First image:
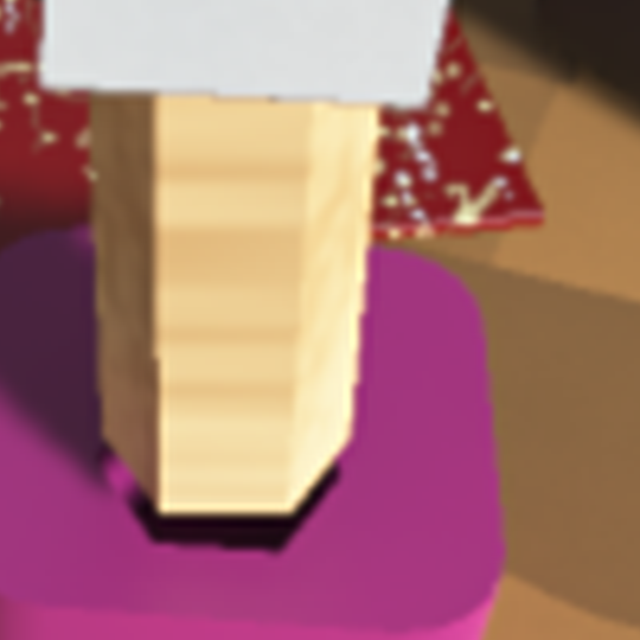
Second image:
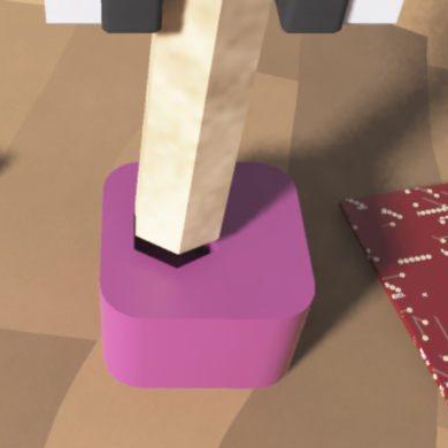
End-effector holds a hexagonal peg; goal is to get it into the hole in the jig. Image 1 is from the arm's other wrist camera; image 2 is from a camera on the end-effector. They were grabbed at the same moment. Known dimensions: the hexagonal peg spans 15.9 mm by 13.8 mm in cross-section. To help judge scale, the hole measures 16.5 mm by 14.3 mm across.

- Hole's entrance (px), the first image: (218,464)
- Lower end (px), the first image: (224,435)
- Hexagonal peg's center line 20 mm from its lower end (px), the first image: (230,182)
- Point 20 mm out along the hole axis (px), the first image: (250,236)
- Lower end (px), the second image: (176,220)
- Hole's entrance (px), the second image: (175,231)
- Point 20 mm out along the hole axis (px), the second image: (182,144)
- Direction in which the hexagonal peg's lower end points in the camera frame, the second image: [-0.06, 0.67, 0.74]
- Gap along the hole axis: 3 mm
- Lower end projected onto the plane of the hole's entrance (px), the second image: (175,231)
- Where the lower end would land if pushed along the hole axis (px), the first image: (220,465)
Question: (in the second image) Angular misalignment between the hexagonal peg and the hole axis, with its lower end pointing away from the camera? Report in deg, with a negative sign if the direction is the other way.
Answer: -5
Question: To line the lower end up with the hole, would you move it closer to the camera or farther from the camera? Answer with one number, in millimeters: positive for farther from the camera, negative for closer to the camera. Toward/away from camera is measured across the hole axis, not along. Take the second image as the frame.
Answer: 0
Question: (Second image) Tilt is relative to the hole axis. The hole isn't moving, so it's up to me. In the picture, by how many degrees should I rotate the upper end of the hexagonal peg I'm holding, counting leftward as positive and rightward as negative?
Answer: 3°
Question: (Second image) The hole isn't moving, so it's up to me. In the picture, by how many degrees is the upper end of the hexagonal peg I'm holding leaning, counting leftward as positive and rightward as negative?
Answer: -3°
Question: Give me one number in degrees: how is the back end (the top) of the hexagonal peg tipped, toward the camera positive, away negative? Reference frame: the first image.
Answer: -3°
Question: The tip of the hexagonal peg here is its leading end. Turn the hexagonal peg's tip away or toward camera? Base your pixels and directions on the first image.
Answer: away
